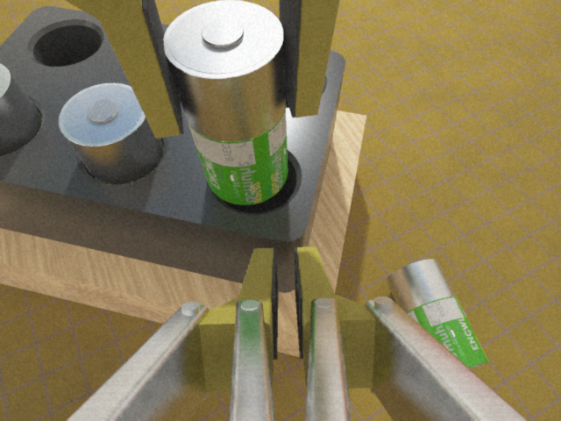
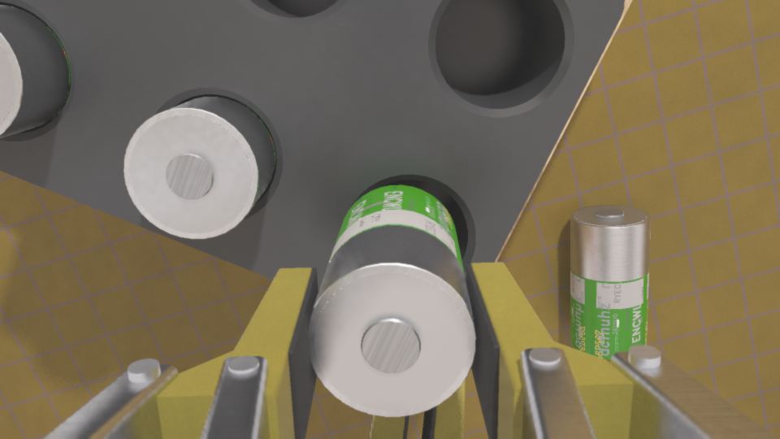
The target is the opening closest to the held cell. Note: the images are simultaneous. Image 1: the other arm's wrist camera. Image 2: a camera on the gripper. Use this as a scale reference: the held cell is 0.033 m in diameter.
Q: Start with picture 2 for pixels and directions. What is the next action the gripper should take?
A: Move the held cell 3.1 mm right and 0.7 mm farther from the camera. Then guide it straight in.
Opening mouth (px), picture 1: [255, 175]
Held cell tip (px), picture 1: [247, 170]
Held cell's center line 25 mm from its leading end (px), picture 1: [239, 128]
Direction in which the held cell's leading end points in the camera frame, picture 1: [0.02, 0.49, 0.87]
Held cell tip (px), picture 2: [398, 241]
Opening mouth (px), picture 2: [408, 239]
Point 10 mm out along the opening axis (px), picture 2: [409, 251]
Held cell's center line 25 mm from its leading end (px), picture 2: [395, 274]
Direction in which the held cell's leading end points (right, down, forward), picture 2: [0.03, -0.29, 0.96]
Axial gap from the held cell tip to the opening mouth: 3.0 mm
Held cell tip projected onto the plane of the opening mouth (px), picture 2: [397, 238]
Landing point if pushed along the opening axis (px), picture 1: [247, 175]

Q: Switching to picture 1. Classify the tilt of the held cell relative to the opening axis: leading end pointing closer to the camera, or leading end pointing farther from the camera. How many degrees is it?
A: 0.1° farther
